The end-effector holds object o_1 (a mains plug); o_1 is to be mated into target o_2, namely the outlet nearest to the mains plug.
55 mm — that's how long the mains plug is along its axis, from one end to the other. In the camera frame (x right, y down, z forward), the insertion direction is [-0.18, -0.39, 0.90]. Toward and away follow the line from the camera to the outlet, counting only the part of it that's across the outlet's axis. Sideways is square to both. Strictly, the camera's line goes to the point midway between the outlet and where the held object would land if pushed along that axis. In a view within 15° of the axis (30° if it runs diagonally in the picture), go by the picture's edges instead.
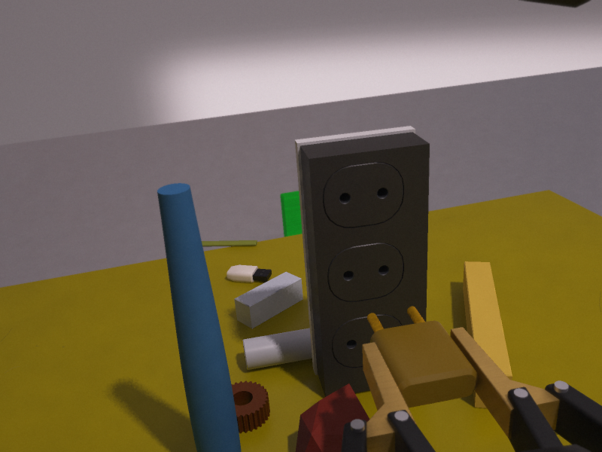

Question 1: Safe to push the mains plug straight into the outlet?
Yes. It's lined up and straight, so slide it straight in.
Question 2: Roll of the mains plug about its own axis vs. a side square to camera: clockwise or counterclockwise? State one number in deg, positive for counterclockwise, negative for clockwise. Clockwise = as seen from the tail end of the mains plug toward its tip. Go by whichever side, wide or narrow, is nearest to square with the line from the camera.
-26
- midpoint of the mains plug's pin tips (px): (391, 313)
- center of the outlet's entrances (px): (366, 273)
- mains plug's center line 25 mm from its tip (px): (410, 344)
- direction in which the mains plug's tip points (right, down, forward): [-0.18, -0.39, 0.90]
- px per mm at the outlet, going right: 1.9
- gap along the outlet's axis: 39.6 mm
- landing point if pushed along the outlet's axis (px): (366, 272)
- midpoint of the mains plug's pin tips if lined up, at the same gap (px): (390, 313)
